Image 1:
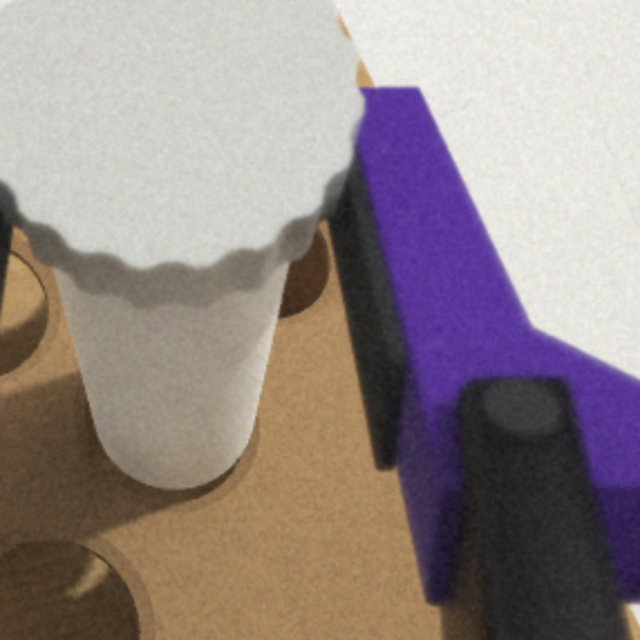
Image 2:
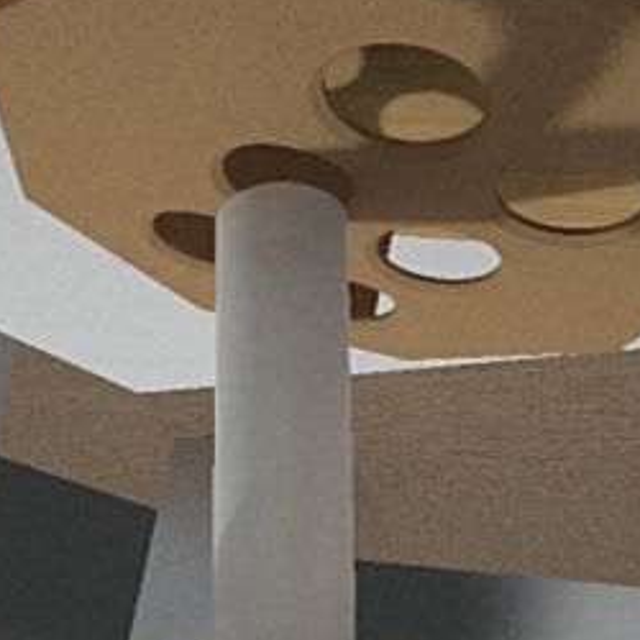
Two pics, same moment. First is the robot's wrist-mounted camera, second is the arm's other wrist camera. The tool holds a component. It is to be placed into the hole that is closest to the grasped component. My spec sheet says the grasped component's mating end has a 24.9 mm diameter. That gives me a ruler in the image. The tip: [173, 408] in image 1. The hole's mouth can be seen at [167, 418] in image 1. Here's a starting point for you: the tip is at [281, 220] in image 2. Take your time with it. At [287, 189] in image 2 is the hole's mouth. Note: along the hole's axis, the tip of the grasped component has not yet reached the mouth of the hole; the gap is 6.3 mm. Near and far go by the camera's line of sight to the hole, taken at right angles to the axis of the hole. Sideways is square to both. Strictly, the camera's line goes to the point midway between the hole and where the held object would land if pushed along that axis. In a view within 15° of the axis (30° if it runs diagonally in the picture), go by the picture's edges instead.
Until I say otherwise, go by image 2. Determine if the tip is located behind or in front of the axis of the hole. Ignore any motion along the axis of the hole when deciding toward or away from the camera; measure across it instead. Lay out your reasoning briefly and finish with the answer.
Image 2: tip at [281, 220], hole at [287, 189]
Image 1: tip at [173, 408], hole at [167, 418]
Let g be the gap along the axis, d the offset away from image 2's camera, and s the offset to the right in image 2
s ≈ 0.2 mm
In image 2 it looks 5.3 mm out along the axis: 0.89 g + 0.45 d = 5.3
In image 1 it looks 1.8 mm out along the axis: 0.42 g + 0.84 d - 0.36 s = 1.8
Solving: g = 6.5 mm, d = -1.0 mm
Answer: In front
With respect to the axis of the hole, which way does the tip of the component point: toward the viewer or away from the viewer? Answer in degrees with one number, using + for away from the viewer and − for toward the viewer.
+9
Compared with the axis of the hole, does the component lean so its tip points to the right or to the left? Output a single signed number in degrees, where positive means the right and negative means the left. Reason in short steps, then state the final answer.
Tip at [281, 220]
50 mm back along its center line: [283, 471]
If it were straight, that would be at [225, 475]
The difference has a component of 53.9 px to the right
At about 5.41 px/mm, that's 53.9 / 5.41 = 10.0 mm
Its rear end leans asin(10.0 / 50) = 12° that way, so its tip points to the left
Answer: -12
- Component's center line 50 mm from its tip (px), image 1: [171, 304]
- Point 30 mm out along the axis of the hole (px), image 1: [210, 337]
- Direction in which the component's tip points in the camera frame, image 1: [0.04, 0.45, 0.89]
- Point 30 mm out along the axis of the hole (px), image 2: [253, 341]
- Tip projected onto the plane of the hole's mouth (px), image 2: [288, 187]
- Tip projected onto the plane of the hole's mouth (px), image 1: [165, 423]
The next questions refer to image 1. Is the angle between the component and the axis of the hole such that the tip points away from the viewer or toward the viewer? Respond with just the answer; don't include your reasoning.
Away
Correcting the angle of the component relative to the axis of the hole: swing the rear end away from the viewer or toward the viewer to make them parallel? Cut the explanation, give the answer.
Away
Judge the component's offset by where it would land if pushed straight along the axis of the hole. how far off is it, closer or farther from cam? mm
closer, 1.0 mm
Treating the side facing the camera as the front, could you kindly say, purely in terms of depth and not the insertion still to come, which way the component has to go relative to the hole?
Toward the back
